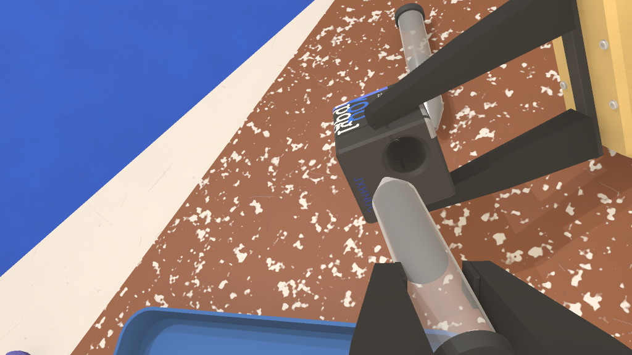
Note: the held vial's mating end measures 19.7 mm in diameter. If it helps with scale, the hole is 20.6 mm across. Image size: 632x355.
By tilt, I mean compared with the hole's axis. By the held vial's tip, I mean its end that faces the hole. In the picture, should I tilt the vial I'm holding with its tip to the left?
No
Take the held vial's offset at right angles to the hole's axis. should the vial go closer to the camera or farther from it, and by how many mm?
farther from the camera, 6 mm
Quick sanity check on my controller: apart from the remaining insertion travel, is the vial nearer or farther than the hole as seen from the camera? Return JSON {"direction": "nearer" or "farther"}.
{"direction": "nearer"}
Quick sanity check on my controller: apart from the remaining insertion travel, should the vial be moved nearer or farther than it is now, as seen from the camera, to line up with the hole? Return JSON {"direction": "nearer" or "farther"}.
{"direction": "farther"}
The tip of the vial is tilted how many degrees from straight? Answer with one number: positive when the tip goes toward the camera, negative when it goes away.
-2.0°
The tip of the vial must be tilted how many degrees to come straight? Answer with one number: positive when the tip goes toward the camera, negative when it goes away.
+2.0°
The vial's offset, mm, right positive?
-12 mm
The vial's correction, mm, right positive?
12 mm
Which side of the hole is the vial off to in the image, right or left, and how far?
Left, 12 mm
